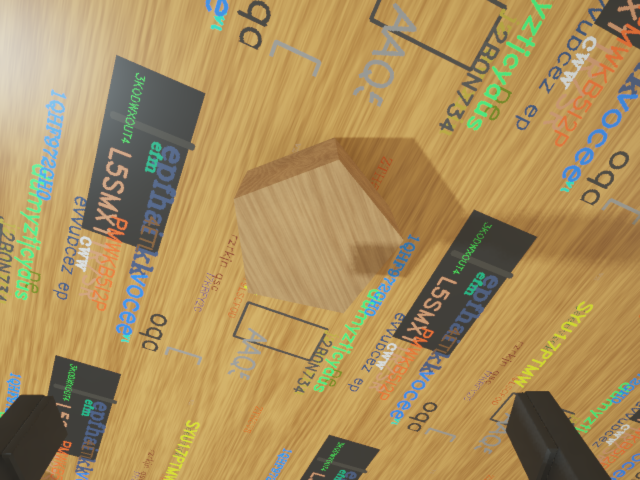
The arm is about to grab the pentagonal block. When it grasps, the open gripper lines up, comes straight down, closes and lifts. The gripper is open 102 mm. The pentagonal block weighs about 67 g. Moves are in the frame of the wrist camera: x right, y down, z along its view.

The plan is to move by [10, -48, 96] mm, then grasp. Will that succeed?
Yes.

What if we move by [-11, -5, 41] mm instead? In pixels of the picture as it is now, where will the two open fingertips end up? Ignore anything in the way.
[106, 346] and [419, 344]
